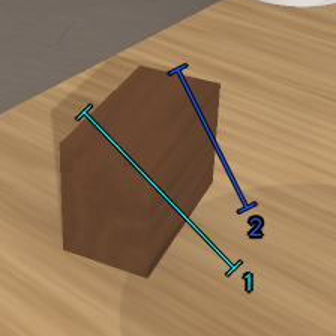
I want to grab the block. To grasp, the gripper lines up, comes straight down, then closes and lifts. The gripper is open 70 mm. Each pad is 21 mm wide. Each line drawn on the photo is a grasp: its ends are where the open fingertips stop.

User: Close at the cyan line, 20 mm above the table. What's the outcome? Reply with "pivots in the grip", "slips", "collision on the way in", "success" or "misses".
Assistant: success
